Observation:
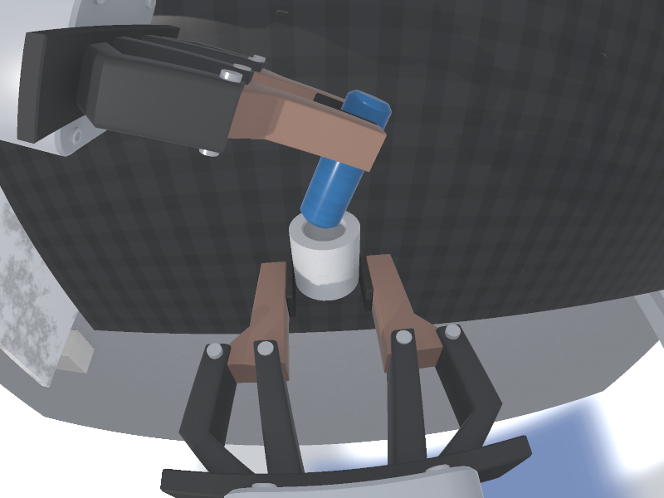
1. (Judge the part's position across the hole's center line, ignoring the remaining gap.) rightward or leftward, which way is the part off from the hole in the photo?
leftward
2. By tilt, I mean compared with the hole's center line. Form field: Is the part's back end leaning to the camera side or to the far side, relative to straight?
The back end leans 7° to the far side.
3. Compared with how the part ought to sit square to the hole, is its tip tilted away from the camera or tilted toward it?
Toward it
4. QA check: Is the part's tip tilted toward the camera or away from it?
The tip is tilted 7° toward the camera.
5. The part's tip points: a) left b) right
a
